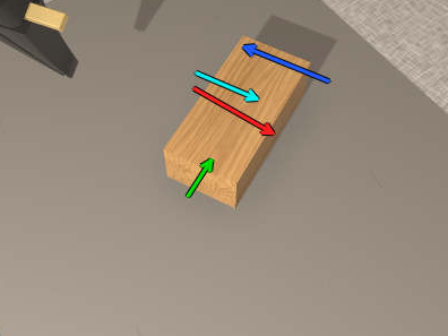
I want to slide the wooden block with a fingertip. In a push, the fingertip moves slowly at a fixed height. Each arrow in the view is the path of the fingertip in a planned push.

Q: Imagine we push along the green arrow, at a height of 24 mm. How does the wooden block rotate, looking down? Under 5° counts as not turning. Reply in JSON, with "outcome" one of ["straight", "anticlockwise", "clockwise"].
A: {"outcome": "straight"}
